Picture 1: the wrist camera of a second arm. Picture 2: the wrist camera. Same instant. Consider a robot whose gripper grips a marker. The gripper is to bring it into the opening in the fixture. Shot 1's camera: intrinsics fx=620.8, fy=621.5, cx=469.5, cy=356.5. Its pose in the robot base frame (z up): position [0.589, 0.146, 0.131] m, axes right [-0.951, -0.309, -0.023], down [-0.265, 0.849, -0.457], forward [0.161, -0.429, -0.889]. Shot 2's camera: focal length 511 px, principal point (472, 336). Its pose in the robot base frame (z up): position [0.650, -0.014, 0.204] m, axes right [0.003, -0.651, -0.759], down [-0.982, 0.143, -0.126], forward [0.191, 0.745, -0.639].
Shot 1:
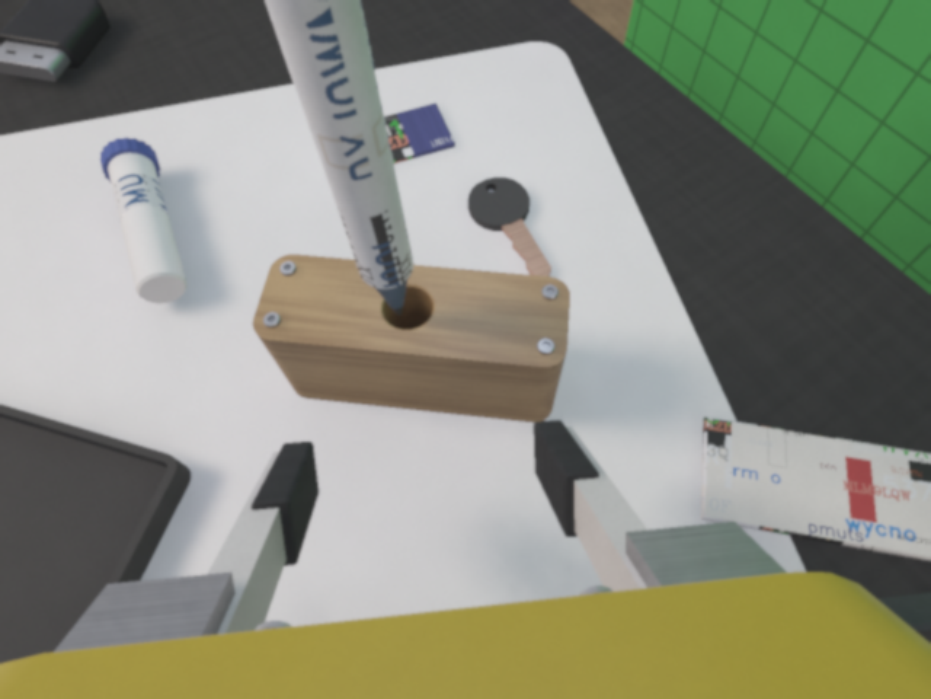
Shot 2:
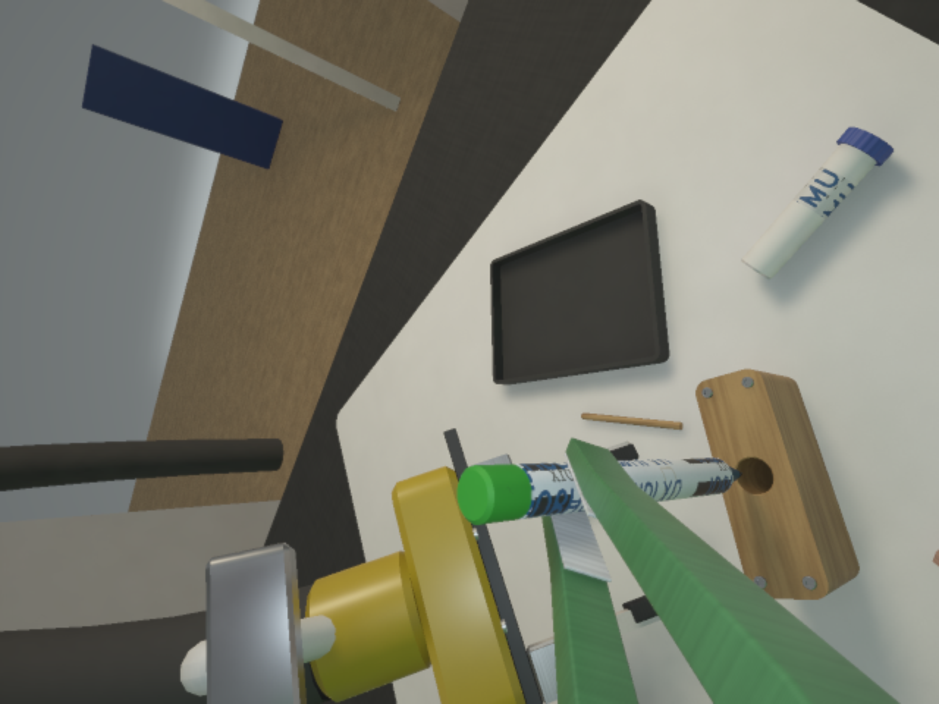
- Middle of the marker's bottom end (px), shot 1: (399, 313)
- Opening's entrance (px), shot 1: (407, 306)
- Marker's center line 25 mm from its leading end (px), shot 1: (383, 256)
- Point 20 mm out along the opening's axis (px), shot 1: (398, 262)
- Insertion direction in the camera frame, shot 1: [0.02, 0.46, 0.89]
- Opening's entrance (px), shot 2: (753, 476)
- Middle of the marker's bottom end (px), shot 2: (740, 473)
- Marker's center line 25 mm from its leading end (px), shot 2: (709, 476)
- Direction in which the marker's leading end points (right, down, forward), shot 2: [0.77, 0.13, 0.63]
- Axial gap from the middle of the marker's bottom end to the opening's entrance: 2.3 mm
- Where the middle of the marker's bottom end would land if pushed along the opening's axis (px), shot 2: (743, 473)
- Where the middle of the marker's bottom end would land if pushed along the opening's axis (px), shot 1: (400, 317)
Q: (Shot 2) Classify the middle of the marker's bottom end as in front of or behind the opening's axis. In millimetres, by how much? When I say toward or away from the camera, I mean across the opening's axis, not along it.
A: 3.5 mm behind
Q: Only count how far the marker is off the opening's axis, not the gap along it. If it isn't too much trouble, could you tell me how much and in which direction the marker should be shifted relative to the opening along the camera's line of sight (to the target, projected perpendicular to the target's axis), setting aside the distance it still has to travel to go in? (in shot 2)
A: 3.5 mm toward the camera
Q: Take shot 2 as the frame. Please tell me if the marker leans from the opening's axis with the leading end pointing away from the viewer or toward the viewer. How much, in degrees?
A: 1° toward
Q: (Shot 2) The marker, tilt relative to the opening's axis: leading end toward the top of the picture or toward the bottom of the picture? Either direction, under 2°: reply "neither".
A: neither
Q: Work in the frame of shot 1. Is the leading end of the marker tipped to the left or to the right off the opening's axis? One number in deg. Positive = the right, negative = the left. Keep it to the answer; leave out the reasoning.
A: 1
